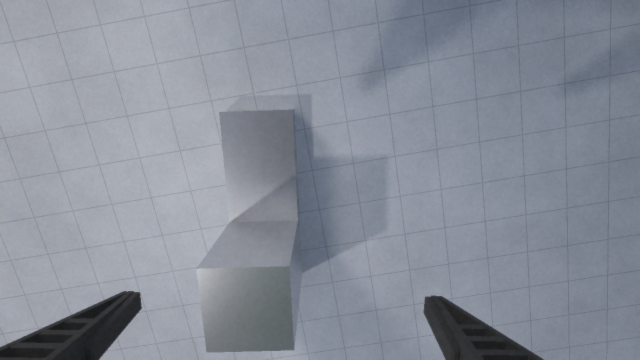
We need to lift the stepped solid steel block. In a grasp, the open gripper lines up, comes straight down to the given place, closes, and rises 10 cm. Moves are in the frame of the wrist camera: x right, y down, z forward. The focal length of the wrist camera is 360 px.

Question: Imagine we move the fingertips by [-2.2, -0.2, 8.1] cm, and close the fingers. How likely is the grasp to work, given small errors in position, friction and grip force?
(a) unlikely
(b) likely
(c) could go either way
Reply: b
